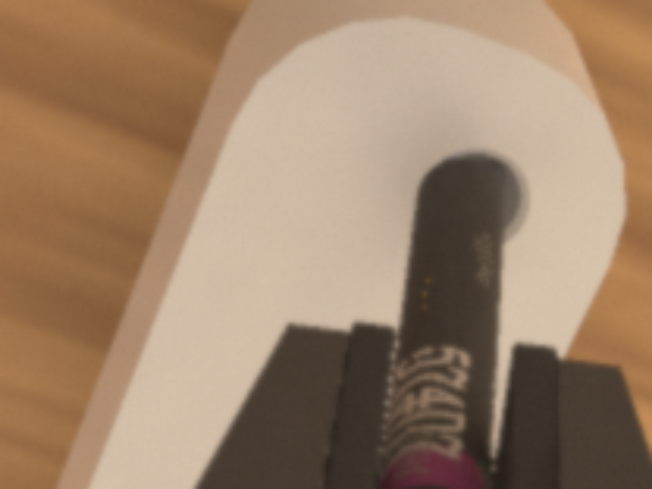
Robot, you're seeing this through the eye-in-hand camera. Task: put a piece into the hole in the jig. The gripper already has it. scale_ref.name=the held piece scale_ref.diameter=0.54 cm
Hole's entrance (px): [474, 201]
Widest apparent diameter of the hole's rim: 96 px
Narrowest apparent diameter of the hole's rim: 88 px
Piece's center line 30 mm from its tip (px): [439, 428]
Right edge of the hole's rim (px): [521, 189]
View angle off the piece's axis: 22 deg
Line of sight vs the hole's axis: 24 deg
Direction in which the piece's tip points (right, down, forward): [0.07, -0.52, 0.85]
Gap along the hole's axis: 0.5 mm
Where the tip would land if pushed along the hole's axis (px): [460, 197]

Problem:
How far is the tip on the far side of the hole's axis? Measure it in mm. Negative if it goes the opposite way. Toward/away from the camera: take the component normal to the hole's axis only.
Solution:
-0.5

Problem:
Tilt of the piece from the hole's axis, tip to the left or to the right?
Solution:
Right

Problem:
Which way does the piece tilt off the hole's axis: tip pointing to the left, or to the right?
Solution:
Right

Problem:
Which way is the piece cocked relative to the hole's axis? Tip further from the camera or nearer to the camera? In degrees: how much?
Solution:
Further, 3 deg

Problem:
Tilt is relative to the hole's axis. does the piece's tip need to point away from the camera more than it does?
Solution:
no
